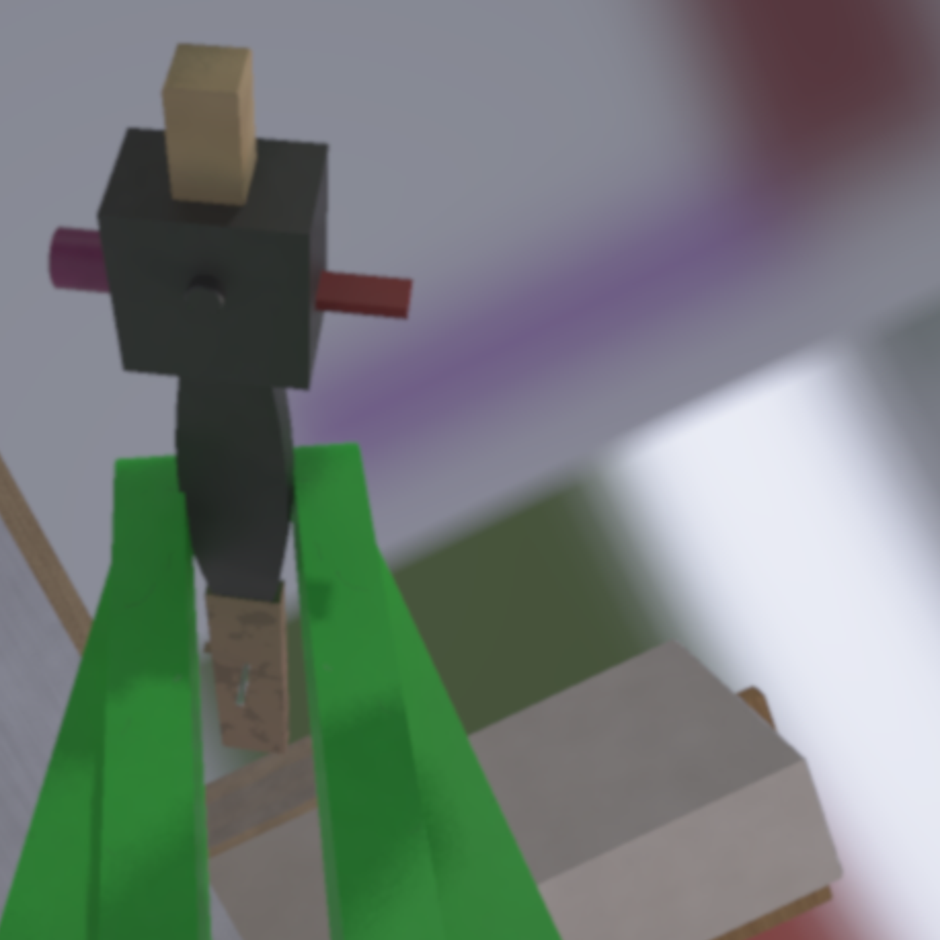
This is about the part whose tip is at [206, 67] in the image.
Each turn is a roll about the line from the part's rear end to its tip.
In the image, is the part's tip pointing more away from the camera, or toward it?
Toward

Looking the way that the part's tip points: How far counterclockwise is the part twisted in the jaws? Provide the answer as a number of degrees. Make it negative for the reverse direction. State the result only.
13.2
